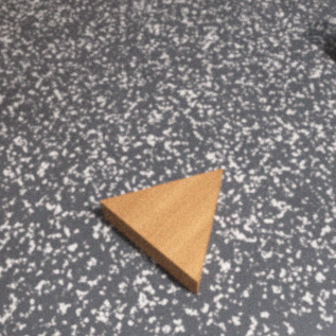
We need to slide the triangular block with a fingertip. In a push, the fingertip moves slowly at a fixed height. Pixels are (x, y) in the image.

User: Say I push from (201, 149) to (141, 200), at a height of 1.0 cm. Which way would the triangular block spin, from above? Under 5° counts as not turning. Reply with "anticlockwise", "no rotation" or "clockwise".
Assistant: anticlockwise
